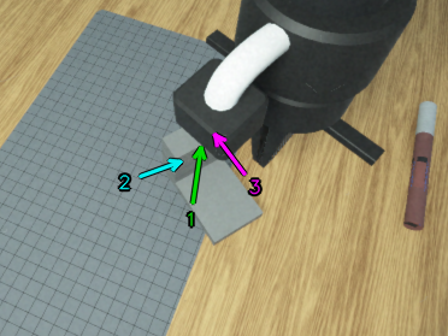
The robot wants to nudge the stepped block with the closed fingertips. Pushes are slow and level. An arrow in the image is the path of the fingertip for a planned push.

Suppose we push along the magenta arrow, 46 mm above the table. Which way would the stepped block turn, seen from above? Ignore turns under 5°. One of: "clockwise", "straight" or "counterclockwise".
counterclockwise
